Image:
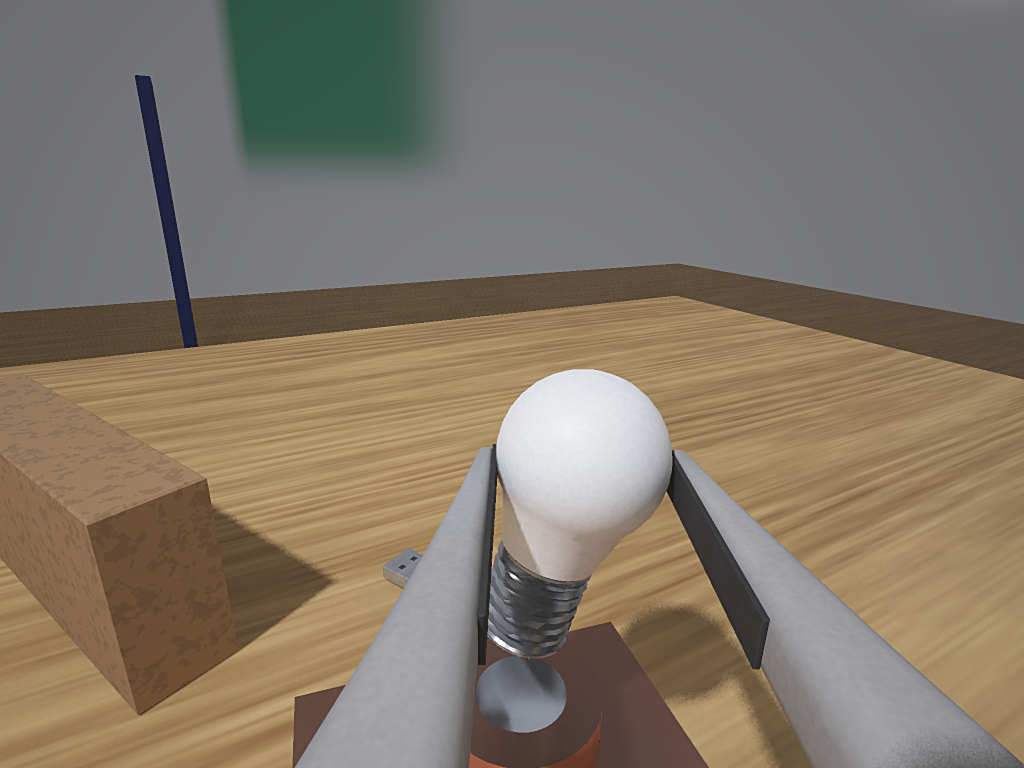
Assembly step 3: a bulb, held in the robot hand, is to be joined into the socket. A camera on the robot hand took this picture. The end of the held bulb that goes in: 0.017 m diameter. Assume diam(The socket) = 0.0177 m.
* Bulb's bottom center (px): (520, 624)
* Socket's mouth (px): (521, 691)
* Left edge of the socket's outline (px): (475, 689)
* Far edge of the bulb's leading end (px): (521, 596)
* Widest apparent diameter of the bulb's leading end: 86 px
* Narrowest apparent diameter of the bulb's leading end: 57 px
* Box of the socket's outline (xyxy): [476, 656, 566, 732]
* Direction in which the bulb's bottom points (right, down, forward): [-0.28, 0.91, 0.31]
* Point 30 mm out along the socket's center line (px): (524, 561)
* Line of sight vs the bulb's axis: 51.0 deg
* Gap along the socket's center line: 17.5 mm
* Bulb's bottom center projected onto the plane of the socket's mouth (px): (519, 697)
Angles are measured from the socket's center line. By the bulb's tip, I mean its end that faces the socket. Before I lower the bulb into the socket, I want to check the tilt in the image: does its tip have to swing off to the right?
Yes
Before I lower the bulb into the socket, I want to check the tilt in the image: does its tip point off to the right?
No
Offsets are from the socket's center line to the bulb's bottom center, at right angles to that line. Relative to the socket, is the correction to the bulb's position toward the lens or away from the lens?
Away from the lens
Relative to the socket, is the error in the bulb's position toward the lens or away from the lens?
Toward the lens
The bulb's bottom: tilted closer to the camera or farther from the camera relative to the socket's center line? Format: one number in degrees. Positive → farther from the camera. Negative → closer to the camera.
-1.4
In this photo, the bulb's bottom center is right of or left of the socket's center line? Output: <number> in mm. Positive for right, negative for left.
-0.4
